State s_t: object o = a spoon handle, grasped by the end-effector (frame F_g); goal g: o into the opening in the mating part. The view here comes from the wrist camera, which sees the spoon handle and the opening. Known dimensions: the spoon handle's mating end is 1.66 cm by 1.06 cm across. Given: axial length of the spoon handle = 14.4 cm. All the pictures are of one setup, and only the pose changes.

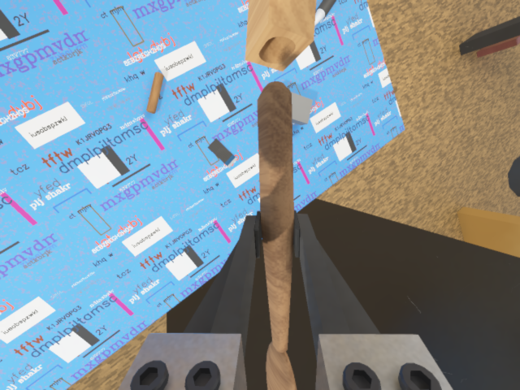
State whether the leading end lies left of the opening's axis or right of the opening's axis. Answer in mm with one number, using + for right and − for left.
-0.3

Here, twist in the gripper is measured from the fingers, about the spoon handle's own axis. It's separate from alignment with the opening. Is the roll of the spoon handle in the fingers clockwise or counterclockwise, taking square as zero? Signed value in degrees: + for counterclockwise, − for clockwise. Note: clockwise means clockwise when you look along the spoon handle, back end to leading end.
-26

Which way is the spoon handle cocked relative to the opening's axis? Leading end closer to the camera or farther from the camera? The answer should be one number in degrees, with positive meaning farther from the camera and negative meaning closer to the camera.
-3
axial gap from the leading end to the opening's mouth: 16.1 mm

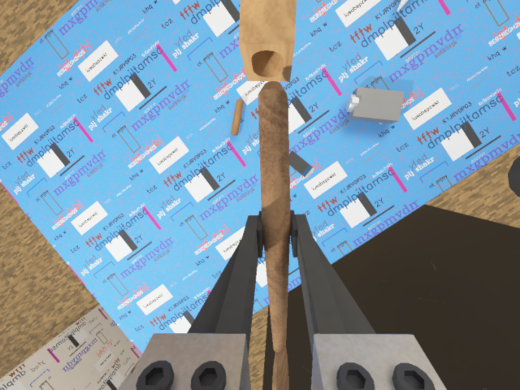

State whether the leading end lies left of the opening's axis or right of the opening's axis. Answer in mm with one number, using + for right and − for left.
+2.5

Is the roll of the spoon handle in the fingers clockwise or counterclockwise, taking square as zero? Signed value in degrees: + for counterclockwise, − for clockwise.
+8

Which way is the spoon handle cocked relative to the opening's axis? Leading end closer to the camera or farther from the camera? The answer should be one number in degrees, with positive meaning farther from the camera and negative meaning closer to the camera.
-3
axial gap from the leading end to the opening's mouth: 7.8 mm

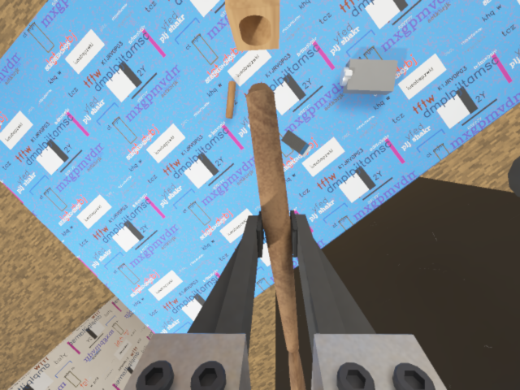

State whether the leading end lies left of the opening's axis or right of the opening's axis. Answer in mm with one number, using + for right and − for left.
+0.8

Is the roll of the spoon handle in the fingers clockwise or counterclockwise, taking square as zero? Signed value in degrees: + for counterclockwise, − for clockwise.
0

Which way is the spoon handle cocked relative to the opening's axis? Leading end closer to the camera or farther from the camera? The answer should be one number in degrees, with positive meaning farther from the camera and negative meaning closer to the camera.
+1
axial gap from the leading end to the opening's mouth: 22.0 mm

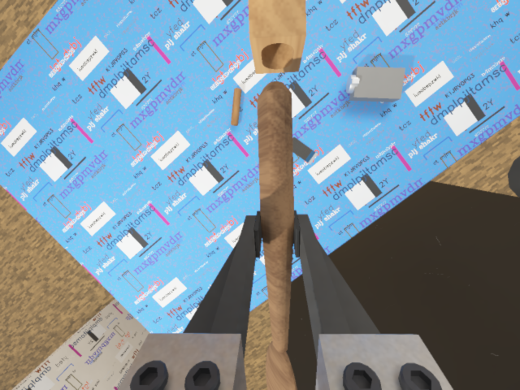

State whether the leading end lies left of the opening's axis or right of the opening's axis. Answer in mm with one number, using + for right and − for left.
-1.8

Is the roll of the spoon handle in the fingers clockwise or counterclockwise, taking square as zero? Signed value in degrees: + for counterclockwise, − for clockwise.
-27

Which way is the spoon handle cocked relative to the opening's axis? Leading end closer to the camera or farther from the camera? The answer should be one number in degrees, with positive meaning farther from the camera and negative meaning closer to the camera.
0
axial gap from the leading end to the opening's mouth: 10.3 mm

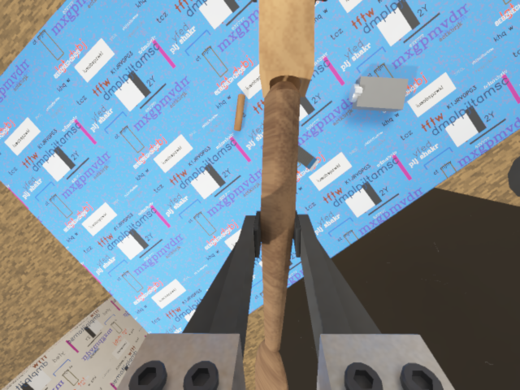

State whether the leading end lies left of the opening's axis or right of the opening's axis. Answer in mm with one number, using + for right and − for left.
-1.1

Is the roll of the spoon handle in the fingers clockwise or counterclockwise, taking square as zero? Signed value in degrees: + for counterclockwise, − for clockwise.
-30

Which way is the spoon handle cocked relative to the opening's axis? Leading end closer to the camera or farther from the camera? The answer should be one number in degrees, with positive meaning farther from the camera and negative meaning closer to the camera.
0
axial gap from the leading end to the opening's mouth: 0.9 mm

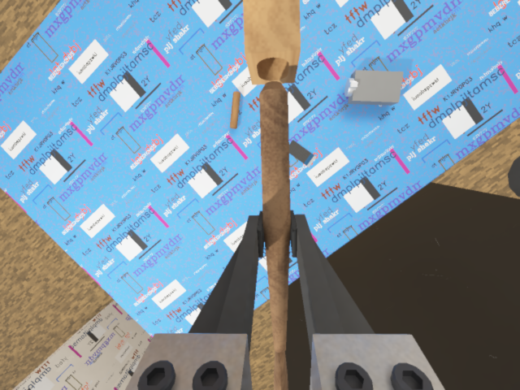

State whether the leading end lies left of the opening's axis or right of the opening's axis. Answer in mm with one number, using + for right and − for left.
0.0

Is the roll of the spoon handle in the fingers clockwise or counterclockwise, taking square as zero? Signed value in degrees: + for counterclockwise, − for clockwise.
0

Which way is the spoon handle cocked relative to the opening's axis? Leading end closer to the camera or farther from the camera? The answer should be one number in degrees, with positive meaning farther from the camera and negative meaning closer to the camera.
0
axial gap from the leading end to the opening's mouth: 6.2 mm

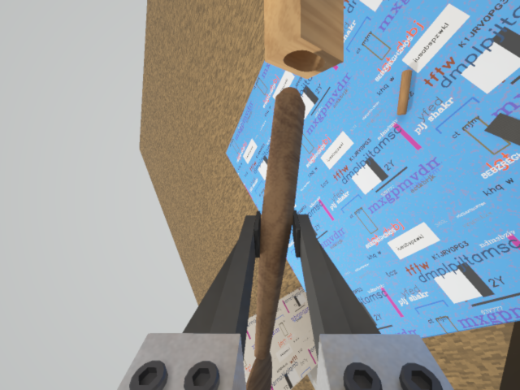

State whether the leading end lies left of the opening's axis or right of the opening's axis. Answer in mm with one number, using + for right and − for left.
-5.1

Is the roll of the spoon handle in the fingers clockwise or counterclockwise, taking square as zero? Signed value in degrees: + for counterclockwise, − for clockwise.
+20

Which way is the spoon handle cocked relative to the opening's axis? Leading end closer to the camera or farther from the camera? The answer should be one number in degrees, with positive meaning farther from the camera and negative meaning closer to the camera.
+7
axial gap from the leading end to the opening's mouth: 10.0 mm

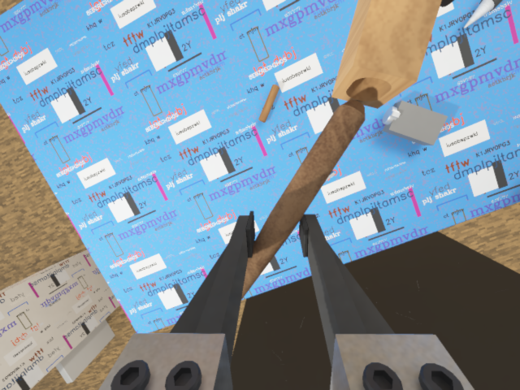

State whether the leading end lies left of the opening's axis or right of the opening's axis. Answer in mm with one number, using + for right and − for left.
-2.4

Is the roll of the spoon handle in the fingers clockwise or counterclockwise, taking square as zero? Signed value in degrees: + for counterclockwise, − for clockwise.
0
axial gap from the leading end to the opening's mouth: 2.5 mm
